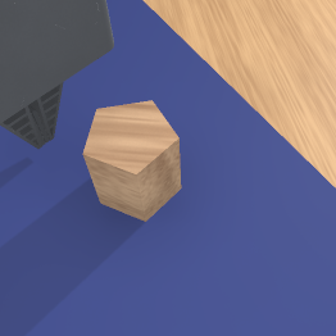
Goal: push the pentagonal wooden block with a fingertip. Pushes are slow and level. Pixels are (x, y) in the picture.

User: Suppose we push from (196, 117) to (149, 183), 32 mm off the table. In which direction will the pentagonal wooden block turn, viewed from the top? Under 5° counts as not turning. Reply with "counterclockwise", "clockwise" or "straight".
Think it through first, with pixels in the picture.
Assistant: In the picture, it goes mostly down.
The center of mass is at (135, 161). Projected to the push's height, it's at (132, 148).
The push's line passes right of the center of mass.
Pushing down, right of the center of mass, turns it clockwise.
Answer: clockwise
